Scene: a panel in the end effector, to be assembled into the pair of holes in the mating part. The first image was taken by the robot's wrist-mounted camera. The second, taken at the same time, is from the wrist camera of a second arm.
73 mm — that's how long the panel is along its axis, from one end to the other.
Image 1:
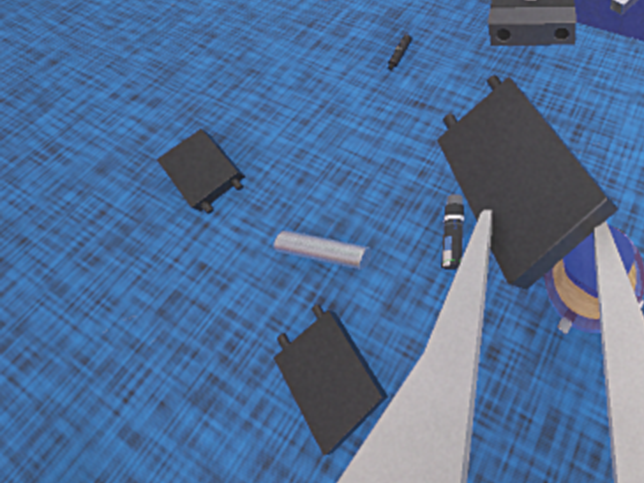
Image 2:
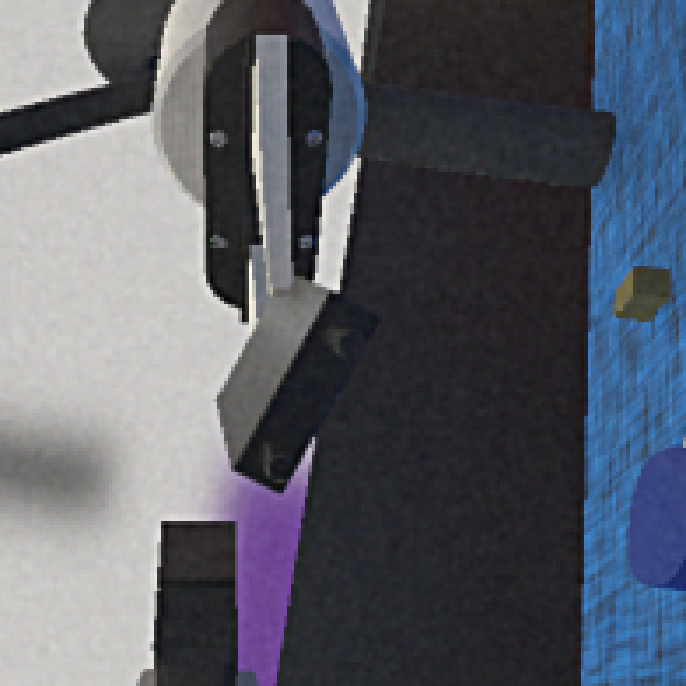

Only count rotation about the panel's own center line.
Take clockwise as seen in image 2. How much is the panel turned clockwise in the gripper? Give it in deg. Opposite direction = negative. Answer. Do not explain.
29
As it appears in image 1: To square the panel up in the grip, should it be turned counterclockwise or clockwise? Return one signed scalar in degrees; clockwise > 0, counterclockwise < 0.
29
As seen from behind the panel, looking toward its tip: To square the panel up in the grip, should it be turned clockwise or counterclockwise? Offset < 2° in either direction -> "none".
clockwise
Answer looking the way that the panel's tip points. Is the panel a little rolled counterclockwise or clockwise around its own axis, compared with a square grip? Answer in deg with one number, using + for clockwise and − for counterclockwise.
-29
